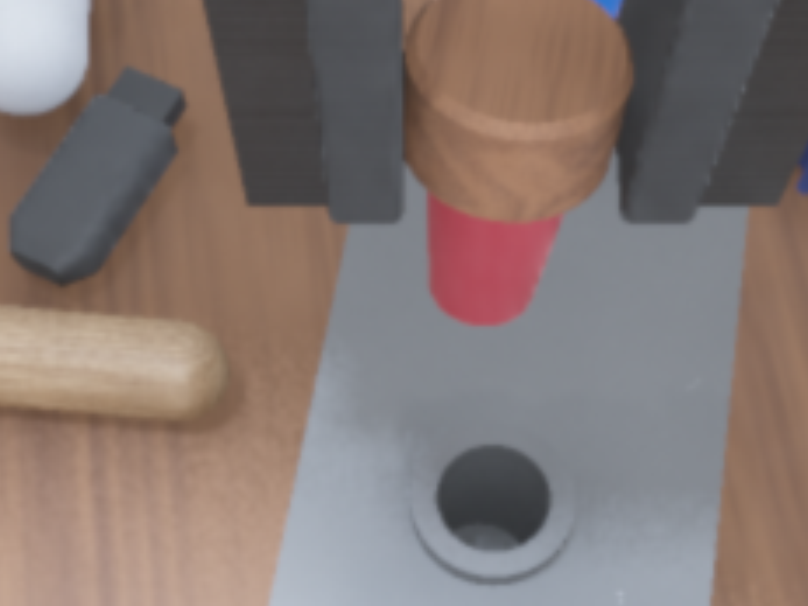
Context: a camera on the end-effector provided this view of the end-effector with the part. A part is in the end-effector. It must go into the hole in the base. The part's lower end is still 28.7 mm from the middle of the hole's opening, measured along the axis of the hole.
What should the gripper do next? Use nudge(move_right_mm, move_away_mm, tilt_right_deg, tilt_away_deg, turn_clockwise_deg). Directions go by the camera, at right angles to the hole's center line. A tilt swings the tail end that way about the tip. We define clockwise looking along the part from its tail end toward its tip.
nudge(5.2, -14.8, -2, -9, 0)
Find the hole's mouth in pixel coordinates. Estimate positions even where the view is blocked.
(493, 497)
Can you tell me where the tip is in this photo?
(481, 283)
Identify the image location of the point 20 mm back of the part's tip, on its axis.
(503, 153)
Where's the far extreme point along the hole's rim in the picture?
(500, 445)
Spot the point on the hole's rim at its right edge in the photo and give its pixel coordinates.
(550, 505)
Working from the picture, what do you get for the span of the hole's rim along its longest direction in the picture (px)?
115
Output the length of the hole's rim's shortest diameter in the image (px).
107
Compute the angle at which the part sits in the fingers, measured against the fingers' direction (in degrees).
9
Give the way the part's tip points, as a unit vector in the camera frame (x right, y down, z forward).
[-0.06, 0.44, 0.90]
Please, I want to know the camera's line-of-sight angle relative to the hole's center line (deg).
21
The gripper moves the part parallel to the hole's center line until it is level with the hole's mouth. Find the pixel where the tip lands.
(469, 393)
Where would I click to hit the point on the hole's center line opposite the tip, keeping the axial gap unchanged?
(510, 405)
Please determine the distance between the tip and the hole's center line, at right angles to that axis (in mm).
15.7
